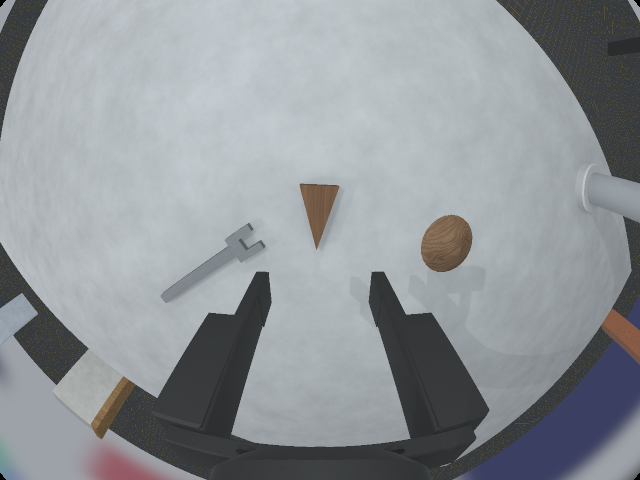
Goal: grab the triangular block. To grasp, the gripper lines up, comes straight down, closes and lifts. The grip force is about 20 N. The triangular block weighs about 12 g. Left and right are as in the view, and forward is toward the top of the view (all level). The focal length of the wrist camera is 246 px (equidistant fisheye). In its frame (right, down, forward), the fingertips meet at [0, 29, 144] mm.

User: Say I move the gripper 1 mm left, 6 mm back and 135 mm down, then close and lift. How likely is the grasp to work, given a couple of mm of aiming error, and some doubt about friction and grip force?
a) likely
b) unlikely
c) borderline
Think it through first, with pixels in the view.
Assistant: Open fingertips: [292, 231] and [346, 231]
Their height above the table: 7 mm
Way in: clear.
The fingers overlap it by 6 mm from their tips.
Width at the pads: 17 mm
Once gripped, the pads press on it about 15° from head-on.
Weight: about 12 g
Center of mass: [318, 207], 26 mm horizontally from the middle of where it's gripped
The pads can hold that.
Answer: a

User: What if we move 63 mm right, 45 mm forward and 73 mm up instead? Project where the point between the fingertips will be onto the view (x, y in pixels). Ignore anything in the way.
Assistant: [518, 270]

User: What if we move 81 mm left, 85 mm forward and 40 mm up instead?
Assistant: [132, 148]

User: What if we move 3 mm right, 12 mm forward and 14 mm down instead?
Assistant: [325, 260]

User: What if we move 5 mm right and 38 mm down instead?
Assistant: [327, 262]

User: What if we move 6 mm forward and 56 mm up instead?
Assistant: [320, 345]

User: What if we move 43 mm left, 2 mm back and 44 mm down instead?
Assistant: [264, 260]

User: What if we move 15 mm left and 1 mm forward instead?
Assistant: [295, 287]

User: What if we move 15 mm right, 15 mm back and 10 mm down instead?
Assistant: [342, 299]
